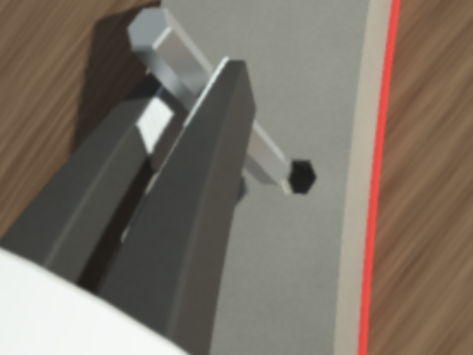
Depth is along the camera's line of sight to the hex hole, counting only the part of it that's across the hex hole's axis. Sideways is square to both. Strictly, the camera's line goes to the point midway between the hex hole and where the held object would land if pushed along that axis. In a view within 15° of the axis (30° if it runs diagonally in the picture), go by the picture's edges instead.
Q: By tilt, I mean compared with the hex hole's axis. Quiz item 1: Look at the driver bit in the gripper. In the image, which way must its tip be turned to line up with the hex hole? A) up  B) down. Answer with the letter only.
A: A
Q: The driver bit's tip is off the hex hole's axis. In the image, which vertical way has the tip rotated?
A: Down
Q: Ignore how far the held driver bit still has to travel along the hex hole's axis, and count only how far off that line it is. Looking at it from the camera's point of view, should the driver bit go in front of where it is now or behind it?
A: front
